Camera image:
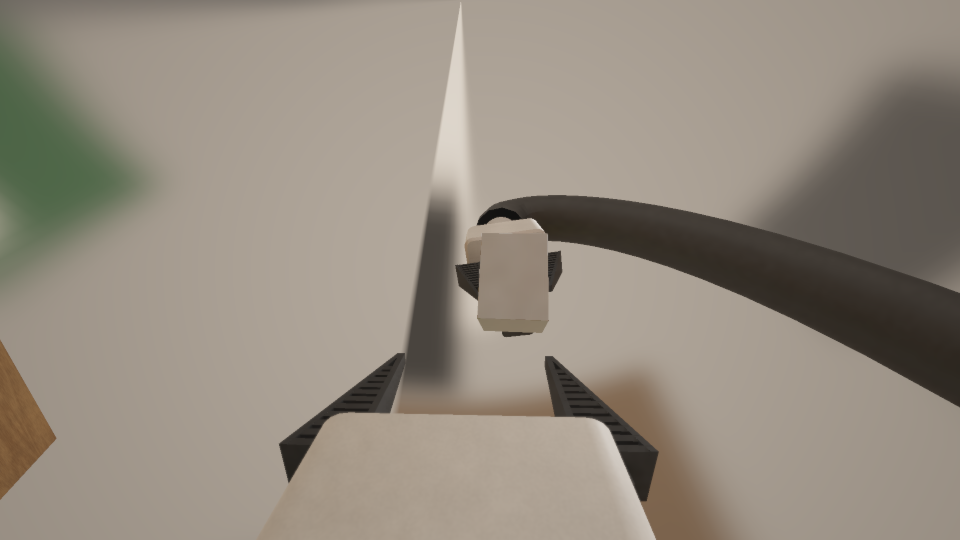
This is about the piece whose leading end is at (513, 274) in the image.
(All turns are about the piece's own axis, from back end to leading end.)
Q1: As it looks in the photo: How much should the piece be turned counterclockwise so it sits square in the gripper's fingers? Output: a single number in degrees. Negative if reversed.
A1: 9

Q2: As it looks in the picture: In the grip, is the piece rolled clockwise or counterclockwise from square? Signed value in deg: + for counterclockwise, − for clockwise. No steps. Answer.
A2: -9

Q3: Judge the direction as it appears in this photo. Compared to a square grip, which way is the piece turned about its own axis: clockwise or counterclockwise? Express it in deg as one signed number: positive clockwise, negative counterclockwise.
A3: 9
